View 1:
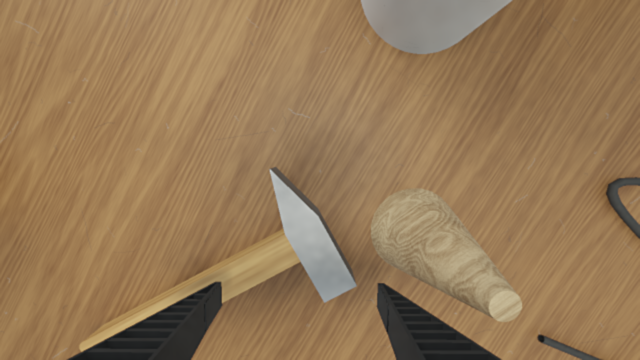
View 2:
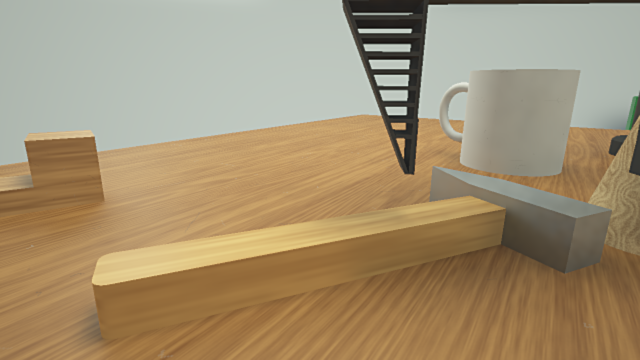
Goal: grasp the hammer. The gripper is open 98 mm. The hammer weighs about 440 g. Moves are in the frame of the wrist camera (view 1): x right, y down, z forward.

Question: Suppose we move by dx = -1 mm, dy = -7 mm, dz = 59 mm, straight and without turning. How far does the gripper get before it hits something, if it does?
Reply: About 22 mm

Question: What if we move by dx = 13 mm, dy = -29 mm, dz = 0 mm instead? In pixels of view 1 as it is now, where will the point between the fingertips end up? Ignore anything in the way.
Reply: (320, 247)

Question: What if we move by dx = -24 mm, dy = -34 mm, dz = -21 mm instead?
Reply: (252, 249)

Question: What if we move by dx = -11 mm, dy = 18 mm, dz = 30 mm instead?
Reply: (288, 300)

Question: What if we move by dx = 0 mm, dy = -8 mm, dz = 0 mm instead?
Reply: (299, 281)

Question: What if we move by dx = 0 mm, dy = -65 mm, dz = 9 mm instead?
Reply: (300, 190)

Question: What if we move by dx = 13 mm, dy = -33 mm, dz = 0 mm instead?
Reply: (320, 242)

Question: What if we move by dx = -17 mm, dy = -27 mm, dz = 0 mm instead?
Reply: (272, 252)

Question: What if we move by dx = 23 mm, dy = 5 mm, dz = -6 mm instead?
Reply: (337, 307)
